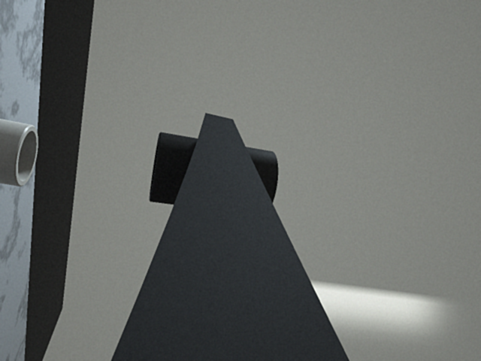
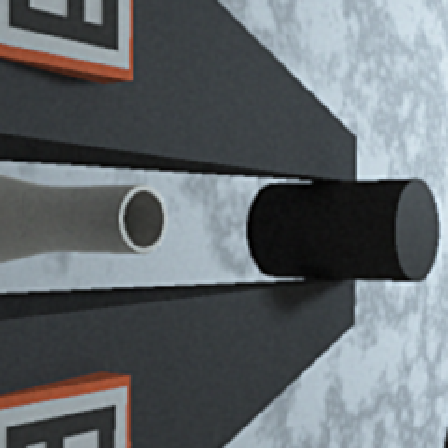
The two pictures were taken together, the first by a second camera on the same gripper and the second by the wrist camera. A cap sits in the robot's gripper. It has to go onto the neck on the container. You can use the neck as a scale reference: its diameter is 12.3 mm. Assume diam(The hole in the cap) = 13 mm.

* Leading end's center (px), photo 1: (154, 166)
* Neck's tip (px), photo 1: (27, 156)
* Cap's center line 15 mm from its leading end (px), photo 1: (219, 176)
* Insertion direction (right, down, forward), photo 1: [-0.96, -0.18, -0.23]
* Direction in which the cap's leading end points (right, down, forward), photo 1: [-0.96, -0.14, -0.25]
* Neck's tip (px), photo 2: (144, 219)
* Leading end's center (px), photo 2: (273, 230)
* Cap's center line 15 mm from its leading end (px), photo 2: (352, 230)
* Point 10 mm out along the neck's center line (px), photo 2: (188, 219)
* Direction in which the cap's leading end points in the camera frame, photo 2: [-0.87, -0.01, 0.49]
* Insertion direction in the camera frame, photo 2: [-0.85, -0.01, 0.52]
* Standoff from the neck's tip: 24.2 mm
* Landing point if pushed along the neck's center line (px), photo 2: (163, 229)
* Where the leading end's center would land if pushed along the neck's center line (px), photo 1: (36, 145)
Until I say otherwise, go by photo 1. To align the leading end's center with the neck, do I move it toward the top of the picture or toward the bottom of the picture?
Down
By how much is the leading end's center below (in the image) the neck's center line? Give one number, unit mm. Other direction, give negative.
-2.5
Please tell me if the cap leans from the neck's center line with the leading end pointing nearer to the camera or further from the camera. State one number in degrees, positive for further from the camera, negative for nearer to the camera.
-1
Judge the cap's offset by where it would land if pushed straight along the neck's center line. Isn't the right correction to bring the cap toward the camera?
Yes
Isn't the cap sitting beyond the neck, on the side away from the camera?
Yes
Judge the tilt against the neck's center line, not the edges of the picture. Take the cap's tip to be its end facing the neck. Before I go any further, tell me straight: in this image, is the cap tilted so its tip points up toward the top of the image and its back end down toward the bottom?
No
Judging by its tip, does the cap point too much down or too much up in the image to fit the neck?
down
